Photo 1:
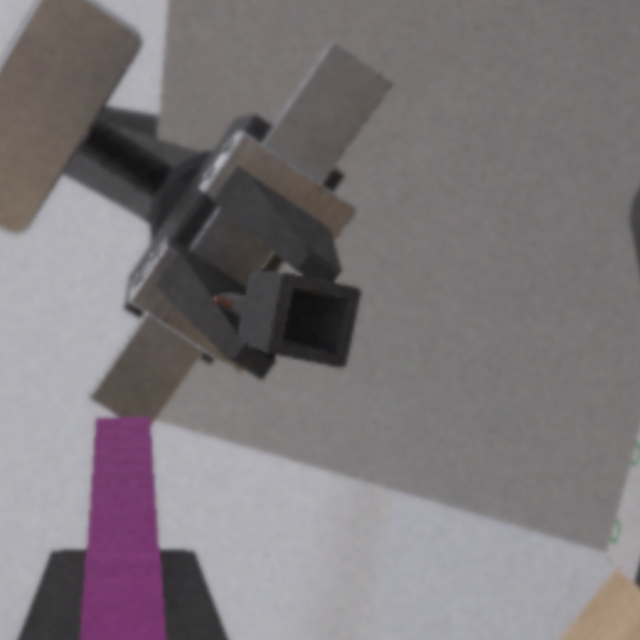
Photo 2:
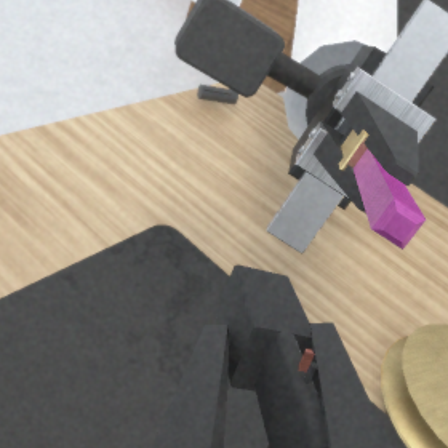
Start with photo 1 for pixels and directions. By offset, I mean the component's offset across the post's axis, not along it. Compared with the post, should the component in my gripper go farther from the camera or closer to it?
It should go farther from the camera.
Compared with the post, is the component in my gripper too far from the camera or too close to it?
It's too close to the camera.
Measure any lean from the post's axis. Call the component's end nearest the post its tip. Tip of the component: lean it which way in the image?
Left
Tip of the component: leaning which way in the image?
Right
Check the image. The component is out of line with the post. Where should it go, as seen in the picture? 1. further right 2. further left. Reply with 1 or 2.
2
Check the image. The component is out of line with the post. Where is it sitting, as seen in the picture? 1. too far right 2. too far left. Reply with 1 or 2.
1
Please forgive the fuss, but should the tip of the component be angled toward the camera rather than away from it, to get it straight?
No
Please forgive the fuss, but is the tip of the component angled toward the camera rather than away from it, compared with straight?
Yes
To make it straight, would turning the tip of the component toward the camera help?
No
